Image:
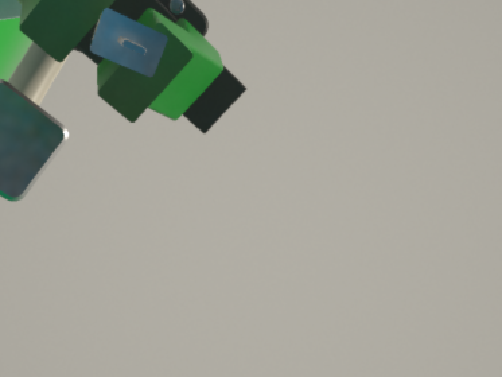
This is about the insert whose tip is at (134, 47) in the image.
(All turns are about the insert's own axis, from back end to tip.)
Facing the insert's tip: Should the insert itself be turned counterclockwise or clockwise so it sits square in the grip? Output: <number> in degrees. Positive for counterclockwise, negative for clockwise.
-19
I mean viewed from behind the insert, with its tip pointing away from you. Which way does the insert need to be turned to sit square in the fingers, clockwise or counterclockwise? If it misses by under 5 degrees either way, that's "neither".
counterclockwise
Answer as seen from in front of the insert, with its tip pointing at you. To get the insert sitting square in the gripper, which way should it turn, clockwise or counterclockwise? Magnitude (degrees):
19 degrees clockwise
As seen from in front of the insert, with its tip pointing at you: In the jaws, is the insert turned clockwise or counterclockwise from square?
counterclockwise
